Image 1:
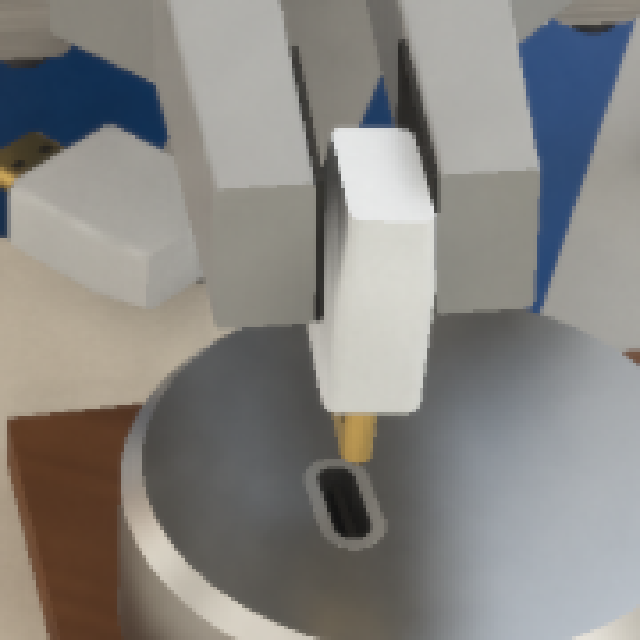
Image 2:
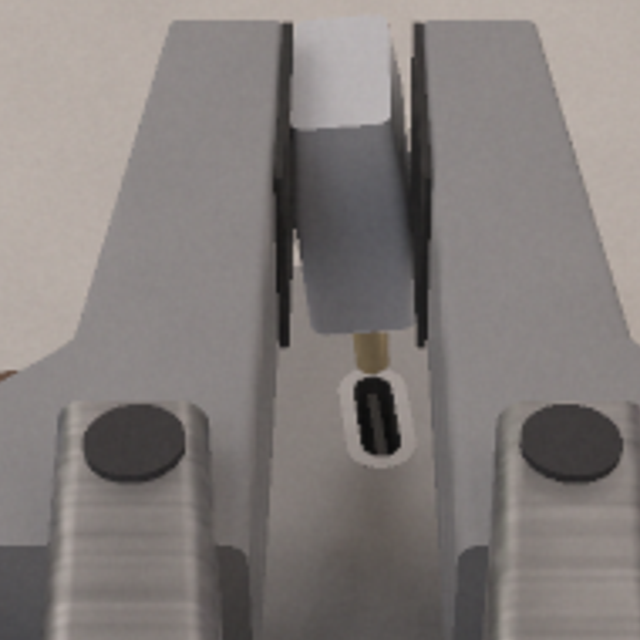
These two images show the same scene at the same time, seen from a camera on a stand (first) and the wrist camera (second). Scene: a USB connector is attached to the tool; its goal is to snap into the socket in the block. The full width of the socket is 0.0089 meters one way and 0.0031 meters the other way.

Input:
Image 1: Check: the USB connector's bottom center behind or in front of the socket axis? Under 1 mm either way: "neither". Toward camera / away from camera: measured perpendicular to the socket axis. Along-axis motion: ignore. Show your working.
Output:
Image 1: bottom at (350, 433), socket at (344, 502)
Image 2: bottom at (372, 337), socket at (376, 416)
Let g be the gap along the axis, d the offset away from image 1's camera, and s the offset to the right in image 1
s ≈ 0.2 mm
In image 1 it looks 5.4 mm out along the axis: 0.77 g + 0.64 d = 5.4
In image 2 it looks 5.8 mm out along the axis: 0.71 g - 0.69 d + 0.12 s = 5.8
Solving: g = 7.5 mm, d = -0.6 mm
Answer: neither
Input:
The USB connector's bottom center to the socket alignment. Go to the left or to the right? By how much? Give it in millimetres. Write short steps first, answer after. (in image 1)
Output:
Bottom at (350, 433), socket at (344, 502)
Gap along the axis ≈ 7.6 mm
Pushed straight in, it lands at (346, 507)
Its miss has a component of 2.2 px to the right
Scale that way ≈ 12.6 px/mm
Offset = 2.2 / 12.6 = 0.2 mm
Answer: left, 0.2 mm
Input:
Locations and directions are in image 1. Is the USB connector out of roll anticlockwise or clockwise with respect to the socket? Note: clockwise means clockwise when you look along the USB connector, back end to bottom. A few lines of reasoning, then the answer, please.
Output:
Across its bottom, its midline runs from (335, 432) to (366, 433)
Matched to the socket, that would run from (335, 434) to (366, 432)
So it's rolled about 6° clockwise
Answer: clockwise
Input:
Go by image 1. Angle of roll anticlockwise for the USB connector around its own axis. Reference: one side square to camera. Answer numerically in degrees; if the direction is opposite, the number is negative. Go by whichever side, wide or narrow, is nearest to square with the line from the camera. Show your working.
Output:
Across its bottom, its midline runs from (335, 432) to (366, 433)
Square to the camera, that would run from (334, 431) to (366, 435)
So it's rolled about 12° anticlockwise
Answer: 12
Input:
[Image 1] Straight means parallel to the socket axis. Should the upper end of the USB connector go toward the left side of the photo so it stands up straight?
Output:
Yes
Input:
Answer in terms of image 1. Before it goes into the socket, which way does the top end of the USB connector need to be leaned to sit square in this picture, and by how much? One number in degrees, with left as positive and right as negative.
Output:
3°
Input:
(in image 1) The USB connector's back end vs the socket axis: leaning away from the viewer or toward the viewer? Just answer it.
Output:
away
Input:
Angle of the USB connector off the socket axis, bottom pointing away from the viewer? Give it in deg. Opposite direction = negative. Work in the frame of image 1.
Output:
-2
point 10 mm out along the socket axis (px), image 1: (350, 403)
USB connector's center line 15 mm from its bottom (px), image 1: (370, 274)
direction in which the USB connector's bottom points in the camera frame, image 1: [-0.10, 0.88, 0.47]
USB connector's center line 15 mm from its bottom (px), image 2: (353, 179)
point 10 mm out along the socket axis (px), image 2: (372, 317)
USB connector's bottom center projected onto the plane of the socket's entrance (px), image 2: (375, 410)
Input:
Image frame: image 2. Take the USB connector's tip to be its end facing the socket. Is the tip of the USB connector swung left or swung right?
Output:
It's swung right.
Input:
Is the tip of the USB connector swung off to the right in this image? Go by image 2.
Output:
Yes.
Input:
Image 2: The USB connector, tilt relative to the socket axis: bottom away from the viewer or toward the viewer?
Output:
away
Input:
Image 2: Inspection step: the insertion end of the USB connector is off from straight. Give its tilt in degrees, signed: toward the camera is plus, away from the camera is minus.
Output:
-2°
